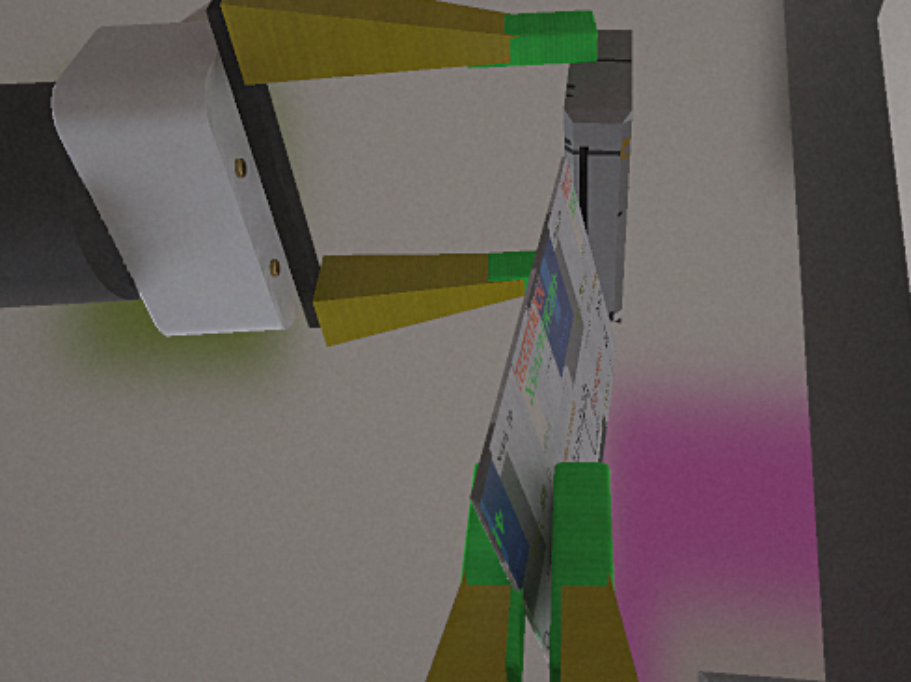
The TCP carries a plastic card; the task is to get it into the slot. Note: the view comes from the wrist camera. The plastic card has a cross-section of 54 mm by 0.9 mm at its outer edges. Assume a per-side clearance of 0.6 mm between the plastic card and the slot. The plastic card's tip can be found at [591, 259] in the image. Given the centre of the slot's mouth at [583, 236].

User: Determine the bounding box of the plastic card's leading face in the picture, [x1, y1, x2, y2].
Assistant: [563, 161, 615, 342]
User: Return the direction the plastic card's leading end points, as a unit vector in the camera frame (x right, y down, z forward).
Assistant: [0.15, -0.61, 0.77]
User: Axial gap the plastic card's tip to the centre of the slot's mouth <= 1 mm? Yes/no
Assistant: no
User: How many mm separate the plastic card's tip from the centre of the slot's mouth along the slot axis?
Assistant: 23.3 mm
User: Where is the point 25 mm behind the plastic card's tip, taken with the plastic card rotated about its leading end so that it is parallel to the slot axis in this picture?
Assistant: [587, 340]
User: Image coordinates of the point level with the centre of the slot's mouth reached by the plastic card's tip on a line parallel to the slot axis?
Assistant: [595, 197]
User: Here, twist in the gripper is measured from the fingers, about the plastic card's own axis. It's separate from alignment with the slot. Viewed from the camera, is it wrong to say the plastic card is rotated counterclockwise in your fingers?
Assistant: No
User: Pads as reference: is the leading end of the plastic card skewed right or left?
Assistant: right
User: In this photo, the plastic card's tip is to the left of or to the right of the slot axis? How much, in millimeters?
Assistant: 2.4 mm right
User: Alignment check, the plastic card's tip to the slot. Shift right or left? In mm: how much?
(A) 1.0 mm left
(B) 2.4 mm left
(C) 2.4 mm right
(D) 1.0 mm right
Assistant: B
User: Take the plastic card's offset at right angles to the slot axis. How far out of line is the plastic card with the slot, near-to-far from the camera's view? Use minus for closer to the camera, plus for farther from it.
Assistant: -12.8 mm
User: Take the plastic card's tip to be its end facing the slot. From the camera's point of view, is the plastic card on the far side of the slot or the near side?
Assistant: The near side
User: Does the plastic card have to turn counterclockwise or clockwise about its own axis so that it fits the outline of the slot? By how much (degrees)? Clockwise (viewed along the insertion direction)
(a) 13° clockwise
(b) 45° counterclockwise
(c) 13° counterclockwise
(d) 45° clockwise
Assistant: a
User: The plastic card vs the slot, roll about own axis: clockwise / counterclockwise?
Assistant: counterclockwise
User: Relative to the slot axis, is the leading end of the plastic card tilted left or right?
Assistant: right
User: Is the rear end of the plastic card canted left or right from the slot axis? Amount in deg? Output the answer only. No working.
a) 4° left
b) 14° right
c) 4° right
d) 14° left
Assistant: a
